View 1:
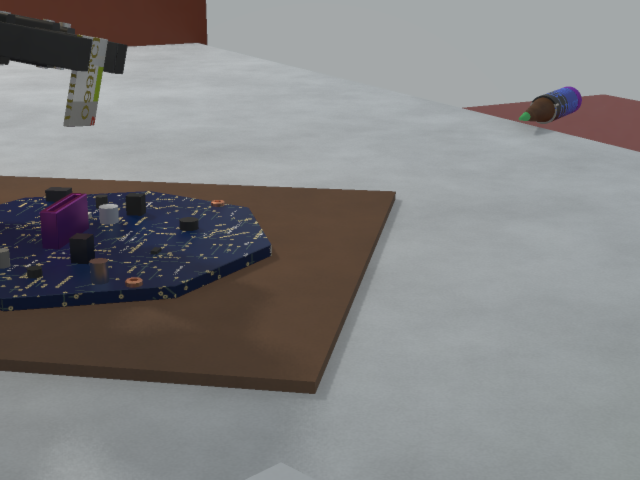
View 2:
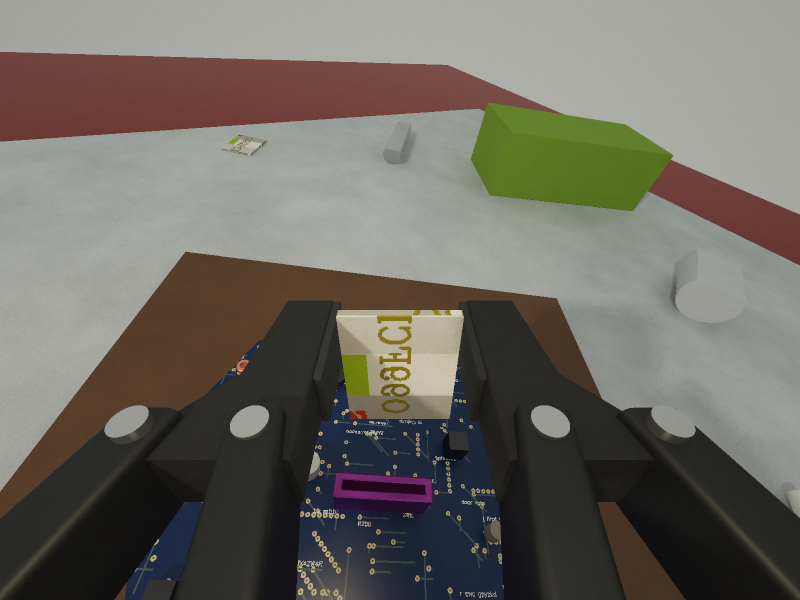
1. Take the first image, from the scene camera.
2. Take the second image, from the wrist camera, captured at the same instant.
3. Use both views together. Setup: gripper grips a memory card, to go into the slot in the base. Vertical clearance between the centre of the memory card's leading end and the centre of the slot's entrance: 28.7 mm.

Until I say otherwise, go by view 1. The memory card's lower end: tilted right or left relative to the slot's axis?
Left
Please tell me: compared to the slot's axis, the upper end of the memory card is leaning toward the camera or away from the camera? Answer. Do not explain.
Away
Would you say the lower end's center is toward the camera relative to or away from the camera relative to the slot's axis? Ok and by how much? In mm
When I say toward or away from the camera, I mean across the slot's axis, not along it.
Toward, 3.2 mm
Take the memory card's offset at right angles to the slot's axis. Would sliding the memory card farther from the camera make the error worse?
No
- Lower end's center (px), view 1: (79, 125)
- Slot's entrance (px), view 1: (63, 202)
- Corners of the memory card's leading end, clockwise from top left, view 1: (63, 126), (89, 124), (94, 125), (68, 127)
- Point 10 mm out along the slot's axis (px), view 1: (61, 175)
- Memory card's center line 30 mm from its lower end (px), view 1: (92, 42)
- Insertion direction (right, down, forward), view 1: [0.00, 0.96, 0.28]
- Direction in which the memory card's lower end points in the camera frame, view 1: [-0.19, 0.97, 0.16]
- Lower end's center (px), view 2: (399, 415)
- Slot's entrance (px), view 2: (384, 486)
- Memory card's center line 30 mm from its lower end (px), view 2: (399, 320)
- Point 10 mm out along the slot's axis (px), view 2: (388, 475)
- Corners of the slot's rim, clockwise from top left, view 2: (342, 479), (425, 484), (426, 494), (341, 489)
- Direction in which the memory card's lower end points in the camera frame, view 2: [0.00, 0.81, 0.58]
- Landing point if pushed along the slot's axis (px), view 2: (385, 457)
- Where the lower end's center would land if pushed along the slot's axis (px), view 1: (84, 203)
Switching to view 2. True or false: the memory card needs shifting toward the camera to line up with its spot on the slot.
True
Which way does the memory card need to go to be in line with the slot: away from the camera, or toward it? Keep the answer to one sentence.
It needs to go toward the camera.
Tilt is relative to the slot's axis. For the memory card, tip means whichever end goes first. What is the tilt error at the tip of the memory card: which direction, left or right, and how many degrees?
Right, 12°
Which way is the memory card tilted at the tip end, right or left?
Right
